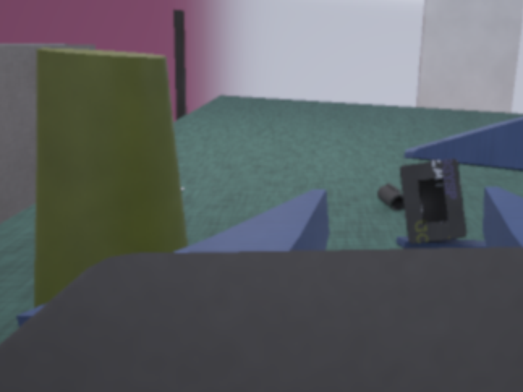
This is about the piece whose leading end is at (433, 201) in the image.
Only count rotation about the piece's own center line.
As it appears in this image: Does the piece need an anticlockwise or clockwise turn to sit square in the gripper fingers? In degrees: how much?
clockwise, 12°
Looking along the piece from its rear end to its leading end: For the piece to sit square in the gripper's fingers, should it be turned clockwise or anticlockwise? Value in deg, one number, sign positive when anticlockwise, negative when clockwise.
12
